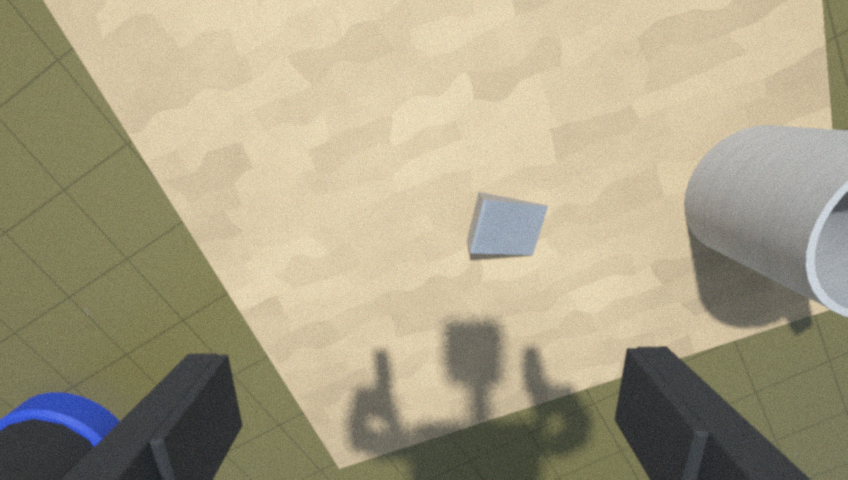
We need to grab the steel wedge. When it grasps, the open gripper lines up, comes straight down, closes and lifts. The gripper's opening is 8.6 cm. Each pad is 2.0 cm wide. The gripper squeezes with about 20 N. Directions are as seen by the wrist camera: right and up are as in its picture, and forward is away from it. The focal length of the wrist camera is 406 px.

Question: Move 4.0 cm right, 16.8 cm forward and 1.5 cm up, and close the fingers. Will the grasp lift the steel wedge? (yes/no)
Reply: no
